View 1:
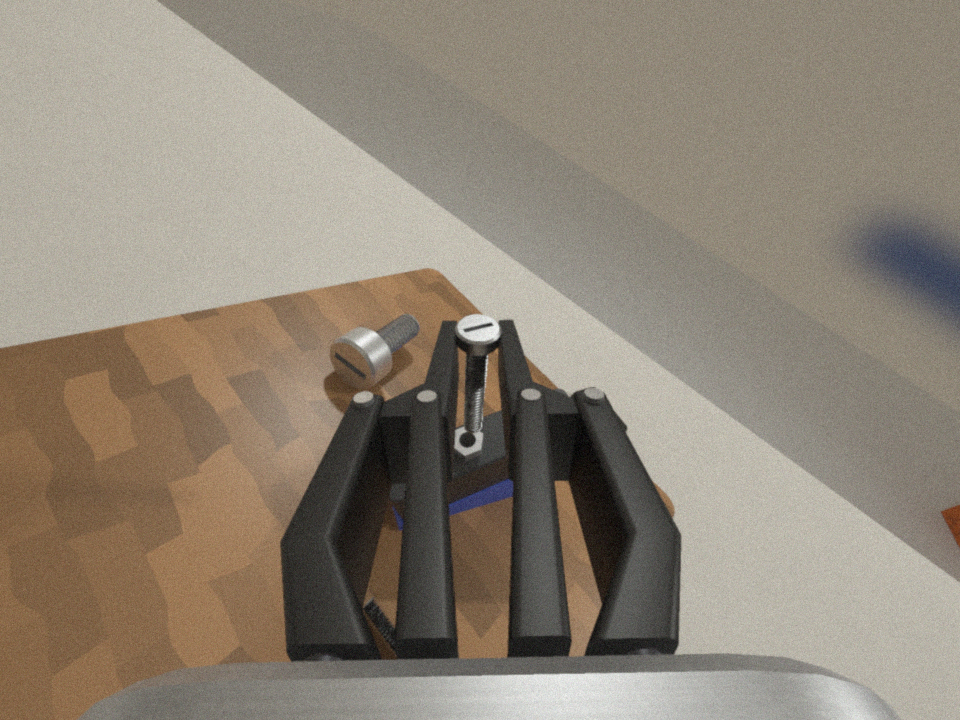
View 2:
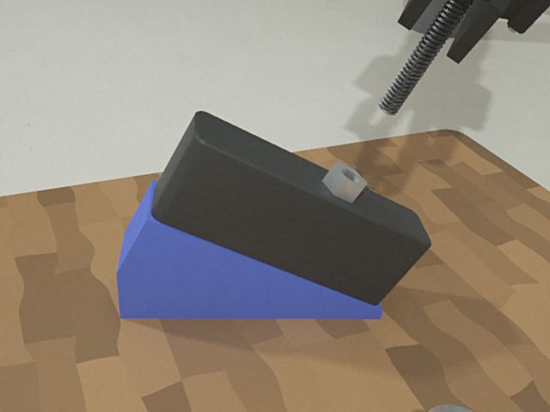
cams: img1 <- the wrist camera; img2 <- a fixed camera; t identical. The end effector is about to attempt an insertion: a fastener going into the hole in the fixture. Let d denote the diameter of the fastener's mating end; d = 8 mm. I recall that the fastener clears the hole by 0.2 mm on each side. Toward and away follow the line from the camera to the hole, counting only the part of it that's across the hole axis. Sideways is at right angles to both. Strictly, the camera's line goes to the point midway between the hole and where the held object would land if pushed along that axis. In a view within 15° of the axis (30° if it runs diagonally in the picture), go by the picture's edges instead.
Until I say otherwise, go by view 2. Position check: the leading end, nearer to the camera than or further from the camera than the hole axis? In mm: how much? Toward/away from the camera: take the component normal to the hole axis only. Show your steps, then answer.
View 2: leading end at [386, 109], hole at [350, 175]
View 1: leading end at [472, 426], hole at [467, 439]
Let g be the gap along the axis, d the offset away from view 2's camera, and s the offset to the right in view 2
s ≈ -3.7 mm
In view 2 it looks 27.6 mm out along the axis: 0.94 g + 0.35 d = 27.6
In view 1 it looks 5.4 mm out along the axis: 0.41 g - 0.9 d + 0.16 s = 5.4
Solving: g = 27.2 mm, d = 5.7 mm
Final answer: Further, 5.7 mm

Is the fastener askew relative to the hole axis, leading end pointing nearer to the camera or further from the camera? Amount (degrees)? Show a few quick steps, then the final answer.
If it were straight, the fastener would be seen about 77° from end-on
It's seen about 67° from end-on
Its tail end leans 77 - 67 = 10° nearer to the camera, so its leading end points further from the camera
Final answer: Further, 10 degrees

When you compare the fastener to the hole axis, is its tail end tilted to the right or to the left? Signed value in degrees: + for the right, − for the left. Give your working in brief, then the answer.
Leading end at [386, 109]
30 mm back along its center line: [433, 39]
If it were straight, that would be at [438, 39]
The difference has a component of 3.5 px to the left
At about 2.92 px/mm, that's 3.5 / 2.92 = 1.2 mm
Its tail end leans asin(1.2 / 30) = 2° that way, so its leading end points to the right
Final answer: -2
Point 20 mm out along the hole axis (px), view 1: [466, 421]
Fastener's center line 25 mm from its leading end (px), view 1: [474, 387]
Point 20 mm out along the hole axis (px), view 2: [380, 134]
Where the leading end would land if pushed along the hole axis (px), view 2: [345, 165]
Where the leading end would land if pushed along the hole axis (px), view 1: [473, 451]

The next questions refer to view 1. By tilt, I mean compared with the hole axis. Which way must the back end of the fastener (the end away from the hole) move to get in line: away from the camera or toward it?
Toward it

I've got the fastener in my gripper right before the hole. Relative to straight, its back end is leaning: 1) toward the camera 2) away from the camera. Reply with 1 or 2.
2
